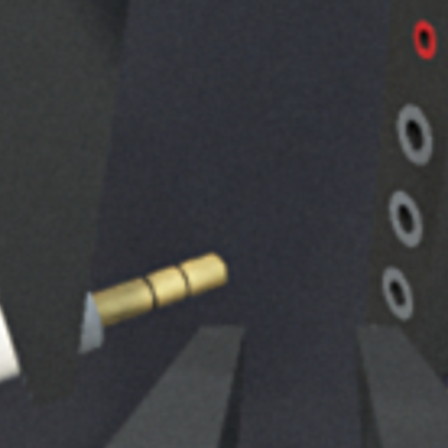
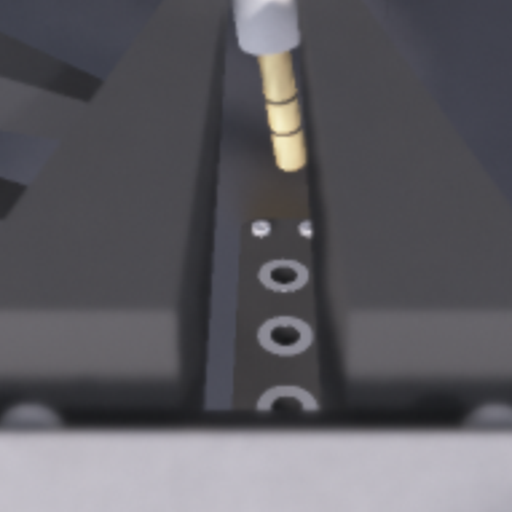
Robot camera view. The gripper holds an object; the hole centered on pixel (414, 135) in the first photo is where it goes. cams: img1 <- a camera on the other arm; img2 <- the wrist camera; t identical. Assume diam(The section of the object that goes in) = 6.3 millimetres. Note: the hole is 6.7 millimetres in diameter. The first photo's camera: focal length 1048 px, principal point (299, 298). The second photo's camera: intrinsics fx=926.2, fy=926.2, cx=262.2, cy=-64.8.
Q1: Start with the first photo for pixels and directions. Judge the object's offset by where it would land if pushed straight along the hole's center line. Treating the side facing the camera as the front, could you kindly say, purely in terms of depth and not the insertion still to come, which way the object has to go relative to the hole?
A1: Toward the front
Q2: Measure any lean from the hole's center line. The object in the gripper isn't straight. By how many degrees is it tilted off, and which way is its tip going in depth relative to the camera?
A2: 10°, tip away from the camera
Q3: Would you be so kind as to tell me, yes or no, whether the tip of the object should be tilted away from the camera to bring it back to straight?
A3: No
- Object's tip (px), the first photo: (220, 268)
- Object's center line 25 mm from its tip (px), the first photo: (109, 306)
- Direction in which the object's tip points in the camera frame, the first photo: [0.80, -0.30, 0.53]
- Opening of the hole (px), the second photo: (287, 408)
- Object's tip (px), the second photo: (292, 164)
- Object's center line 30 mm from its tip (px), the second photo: (271, 38)
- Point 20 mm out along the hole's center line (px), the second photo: (287, 325)
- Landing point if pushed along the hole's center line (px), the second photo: (290, 338)
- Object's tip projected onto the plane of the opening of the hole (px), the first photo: (403, 213)
